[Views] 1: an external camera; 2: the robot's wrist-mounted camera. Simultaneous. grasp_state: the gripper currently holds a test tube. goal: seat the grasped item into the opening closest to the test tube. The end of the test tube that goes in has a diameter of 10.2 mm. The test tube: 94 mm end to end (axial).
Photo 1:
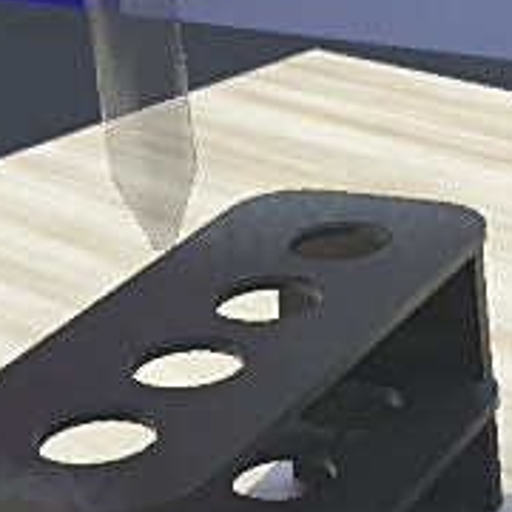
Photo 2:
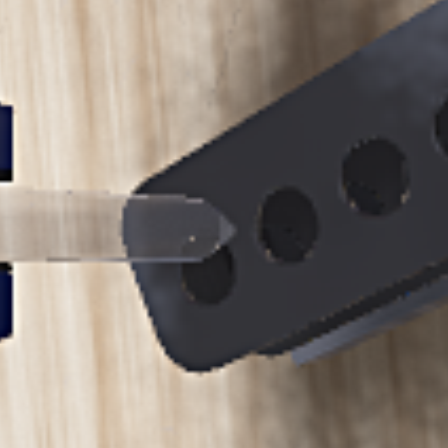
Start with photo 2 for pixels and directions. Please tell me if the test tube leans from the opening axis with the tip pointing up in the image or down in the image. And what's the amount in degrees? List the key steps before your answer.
Tip at (228, 230)
50 mm back along its center line: (11, 225)
If it were straight, that would be at (12, 250)
The difference has a component of 25.2 px up in the image
At about 7.32 px/mm, that's 25.2 / 7.32 = 3.4 mm
Its back end leans asin(3.4 / 50) = 4° that way, so its tip points down in the image
=> Down, 4 degrees
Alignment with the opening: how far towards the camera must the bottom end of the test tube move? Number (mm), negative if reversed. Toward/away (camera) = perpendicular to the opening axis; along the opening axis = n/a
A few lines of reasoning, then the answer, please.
Photo 2: tip at (228, 230), opening at (284, 225)
Photo 1: tip at (164, 247), opening at (187, 360)
Let g be the gap along the axis, d the offset away from photo 2's camera, and s the offset downward in photo 2
s ≈ -0.1 mm
In photo 2 it looks 9.5 mm out along the axis: 0.56 g + 0.83 d = 9.5
In photo 1 it looks 12.8 mm out along the axis: 0.92 g - 0.24 d - 0.31 s = 12.8
Solving: g = 14.3 mm, d = 1.8 mm
=> 1.8
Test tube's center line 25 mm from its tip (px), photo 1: (136, 37)
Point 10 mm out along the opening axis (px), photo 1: (180, 278)
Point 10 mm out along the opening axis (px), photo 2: (252, 228)
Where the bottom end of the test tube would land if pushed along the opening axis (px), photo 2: (276, 225)
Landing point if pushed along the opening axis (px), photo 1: (175, 365)
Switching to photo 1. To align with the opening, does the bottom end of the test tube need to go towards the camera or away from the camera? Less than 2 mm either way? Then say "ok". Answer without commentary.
ok
